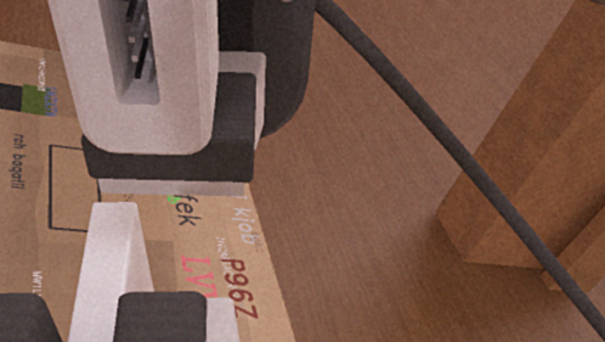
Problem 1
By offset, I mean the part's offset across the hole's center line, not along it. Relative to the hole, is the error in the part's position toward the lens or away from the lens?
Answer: Away from the lens

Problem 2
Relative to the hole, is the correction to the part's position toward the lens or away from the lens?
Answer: Toward the lens

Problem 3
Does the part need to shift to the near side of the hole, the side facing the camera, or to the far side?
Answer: near

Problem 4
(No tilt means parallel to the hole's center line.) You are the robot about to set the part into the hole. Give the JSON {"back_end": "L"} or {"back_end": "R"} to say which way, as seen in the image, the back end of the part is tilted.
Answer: {"back_end": "R"}

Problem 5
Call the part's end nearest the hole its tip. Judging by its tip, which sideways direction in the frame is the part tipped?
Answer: Left

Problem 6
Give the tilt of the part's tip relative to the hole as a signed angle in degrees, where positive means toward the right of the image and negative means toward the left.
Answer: -3°

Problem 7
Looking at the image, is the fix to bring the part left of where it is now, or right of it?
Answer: The fix is to bring it left.
